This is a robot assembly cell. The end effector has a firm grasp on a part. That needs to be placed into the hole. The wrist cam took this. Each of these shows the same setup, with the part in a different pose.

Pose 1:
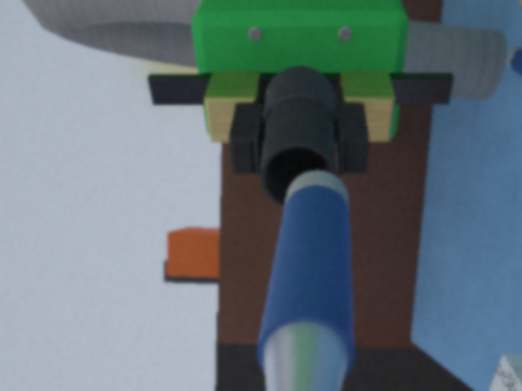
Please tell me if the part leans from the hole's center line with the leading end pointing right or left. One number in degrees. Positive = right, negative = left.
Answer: 3
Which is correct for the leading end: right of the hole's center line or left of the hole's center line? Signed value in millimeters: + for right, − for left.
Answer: 6
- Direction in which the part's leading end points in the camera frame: [0.05, -0.59, 0.80]

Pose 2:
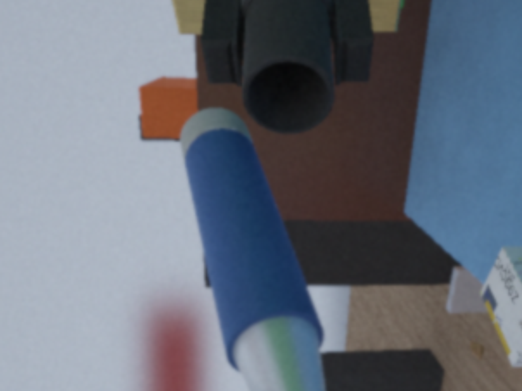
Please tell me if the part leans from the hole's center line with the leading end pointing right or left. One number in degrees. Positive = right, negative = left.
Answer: -12
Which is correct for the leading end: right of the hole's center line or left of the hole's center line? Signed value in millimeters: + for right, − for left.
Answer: -19
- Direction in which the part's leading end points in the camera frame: [-0.26, -0.74, 0.62]

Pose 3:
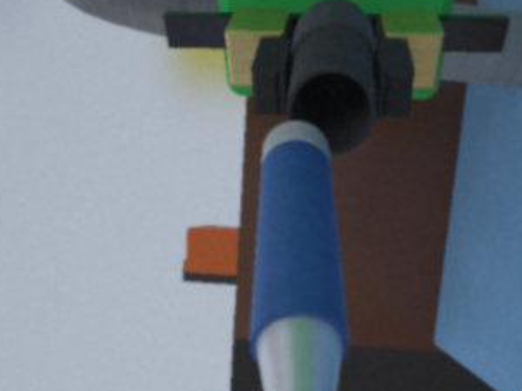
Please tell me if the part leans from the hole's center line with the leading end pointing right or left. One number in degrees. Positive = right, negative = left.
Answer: -4
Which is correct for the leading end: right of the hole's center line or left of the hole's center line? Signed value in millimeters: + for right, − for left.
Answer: -9
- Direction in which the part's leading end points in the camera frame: [-0.02, -0.72, 0.69]

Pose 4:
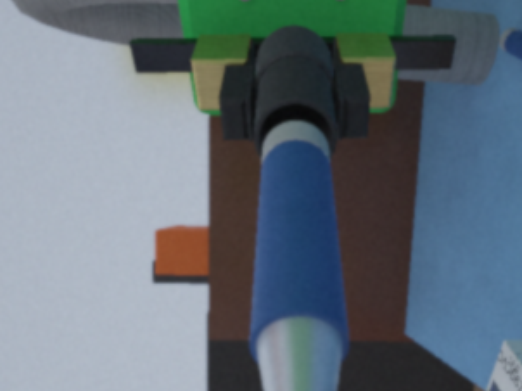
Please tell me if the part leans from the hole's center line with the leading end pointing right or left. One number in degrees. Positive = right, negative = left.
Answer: 0
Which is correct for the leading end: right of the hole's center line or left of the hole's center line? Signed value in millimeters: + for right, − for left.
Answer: 0
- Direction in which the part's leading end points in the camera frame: [-0.02, -0.72, 0.69]

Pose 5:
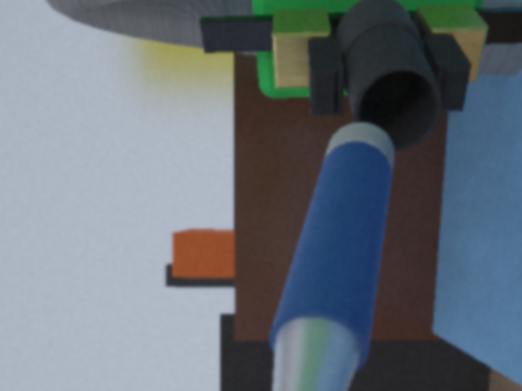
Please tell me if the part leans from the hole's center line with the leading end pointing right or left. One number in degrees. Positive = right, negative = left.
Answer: 11
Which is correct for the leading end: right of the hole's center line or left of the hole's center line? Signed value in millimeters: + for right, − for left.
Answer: -12
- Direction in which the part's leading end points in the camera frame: [0.18, -0.71, 0.68]

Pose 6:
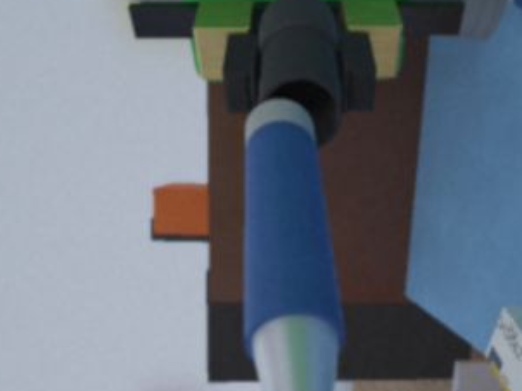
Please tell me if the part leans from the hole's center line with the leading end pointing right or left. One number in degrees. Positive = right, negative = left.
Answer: -3
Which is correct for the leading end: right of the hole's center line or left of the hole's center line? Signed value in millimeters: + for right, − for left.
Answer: -6
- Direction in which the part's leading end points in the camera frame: [-0.07, -0.77, 0.64]

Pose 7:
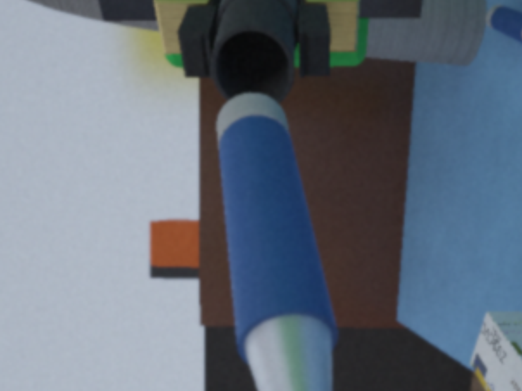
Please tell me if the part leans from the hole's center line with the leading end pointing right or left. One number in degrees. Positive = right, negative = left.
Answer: -8
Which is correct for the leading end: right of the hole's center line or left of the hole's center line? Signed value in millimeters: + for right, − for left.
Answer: 1
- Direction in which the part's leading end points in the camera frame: [-0.16, -0.78, 0.61]

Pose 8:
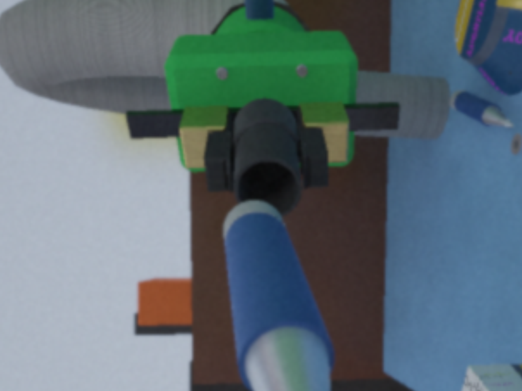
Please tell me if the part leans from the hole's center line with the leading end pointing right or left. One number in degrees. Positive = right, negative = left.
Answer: -5
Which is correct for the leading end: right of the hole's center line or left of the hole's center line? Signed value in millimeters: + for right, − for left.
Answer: -5
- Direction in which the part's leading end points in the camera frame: [-0.17, -0.50, 0.85]
